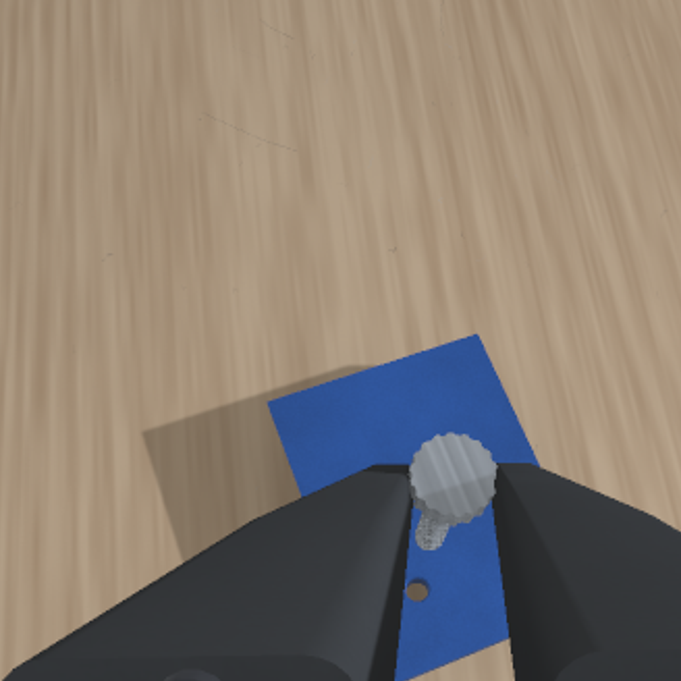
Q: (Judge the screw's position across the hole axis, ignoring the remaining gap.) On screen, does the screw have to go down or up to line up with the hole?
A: Up
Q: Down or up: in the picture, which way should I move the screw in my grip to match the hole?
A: up
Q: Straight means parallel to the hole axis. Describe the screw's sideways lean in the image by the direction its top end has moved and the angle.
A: Right, 3°
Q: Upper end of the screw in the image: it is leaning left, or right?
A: right
